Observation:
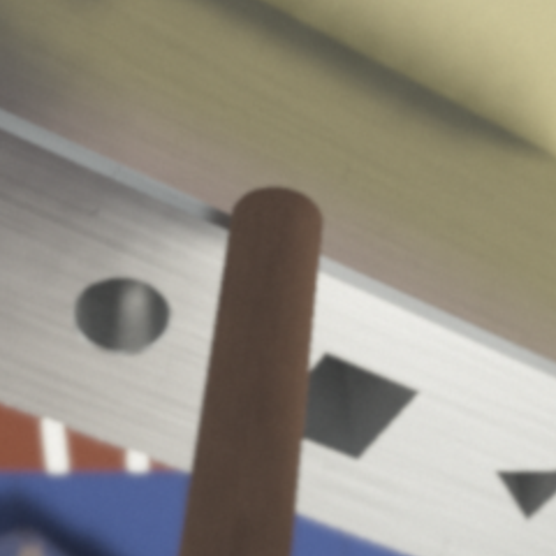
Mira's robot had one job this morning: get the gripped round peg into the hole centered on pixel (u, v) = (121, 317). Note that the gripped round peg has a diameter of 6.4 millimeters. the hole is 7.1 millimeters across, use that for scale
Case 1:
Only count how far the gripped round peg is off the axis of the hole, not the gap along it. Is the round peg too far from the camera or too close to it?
Too close to the camera, by 9.2 mm.
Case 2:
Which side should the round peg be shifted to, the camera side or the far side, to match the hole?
The far side, 9.2 mm.
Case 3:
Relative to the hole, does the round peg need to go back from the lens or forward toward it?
Back from the lens, 9.2 mm.
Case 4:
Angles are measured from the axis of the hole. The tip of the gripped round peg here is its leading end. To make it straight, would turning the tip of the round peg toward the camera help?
No
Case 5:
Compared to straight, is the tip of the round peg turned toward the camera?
Yes
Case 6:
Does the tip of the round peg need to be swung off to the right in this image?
No.
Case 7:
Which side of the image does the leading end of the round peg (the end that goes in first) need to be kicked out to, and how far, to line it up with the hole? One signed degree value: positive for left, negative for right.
8°
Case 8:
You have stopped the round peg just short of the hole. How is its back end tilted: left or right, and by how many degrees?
Left, 8°
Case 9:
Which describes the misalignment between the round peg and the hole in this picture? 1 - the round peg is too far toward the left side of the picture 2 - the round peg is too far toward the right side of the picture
2
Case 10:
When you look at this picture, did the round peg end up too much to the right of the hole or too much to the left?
right
